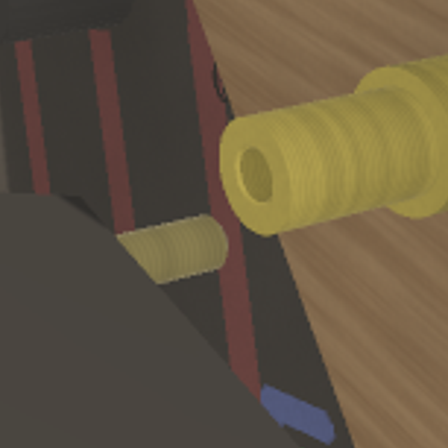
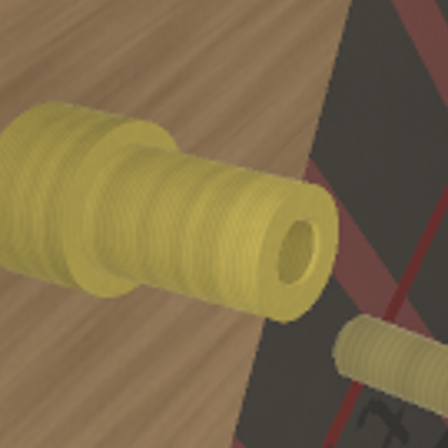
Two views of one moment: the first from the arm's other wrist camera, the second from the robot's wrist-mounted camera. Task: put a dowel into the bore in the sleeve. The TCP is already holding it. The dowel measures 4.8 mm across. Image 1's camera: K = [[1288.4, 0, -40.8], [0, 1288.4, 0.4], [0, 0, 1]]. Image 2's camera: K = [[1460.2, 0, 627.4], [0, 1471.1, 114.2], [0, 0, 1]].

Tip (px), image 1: [216, 240]
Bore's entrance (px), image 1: [253, 176]
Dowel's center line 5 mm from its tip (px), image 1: [170, 251]
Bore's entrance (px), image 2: [299, 253]
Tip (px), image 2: [347, 341]
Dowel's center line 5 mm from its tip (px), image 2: [401, 363]
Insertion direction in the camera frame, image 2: [-0.92, -0.18, 0.35]
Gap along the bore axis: 9.5 mm
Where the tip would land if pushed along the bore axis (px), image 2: [244, 312]
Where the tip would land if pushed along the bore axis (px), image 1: [303, 218]
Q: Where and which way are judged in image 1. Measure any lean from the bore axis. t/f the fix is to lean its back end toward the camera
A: false
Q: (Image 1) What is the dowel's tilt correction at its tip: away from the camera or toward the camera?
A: The tip needs 5° toward the camera.
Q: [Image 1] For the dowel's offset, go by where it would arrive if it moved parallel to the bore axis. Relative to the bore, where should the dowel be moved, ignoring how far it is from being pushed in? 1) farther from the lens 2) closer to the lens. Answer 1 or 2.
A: 1
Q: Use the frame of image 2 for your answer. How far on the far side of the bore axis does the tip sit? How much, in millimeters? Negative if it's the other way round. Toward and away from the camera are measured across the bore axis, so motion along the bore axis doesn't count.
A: -5.4
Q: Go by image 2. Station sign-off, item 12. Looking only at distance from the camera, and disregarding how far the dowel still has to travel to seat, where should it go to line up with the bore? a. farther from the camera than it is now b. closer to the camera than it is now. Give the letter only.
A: a
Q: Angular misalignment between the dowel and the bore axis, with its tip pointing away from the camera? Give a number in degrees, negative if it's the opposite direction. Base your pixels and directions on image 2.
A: 0
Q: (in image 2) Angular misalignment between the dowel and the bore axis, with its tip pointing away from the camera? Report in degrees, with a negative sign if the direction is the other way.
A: 0
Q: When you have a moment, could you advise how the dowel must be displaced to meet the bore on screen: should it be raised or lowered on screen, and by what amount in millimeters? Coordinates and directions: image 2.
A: Raised, 5.7 mm
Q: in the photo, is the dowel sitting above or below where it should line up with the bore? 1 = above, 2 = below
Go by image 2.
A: 2
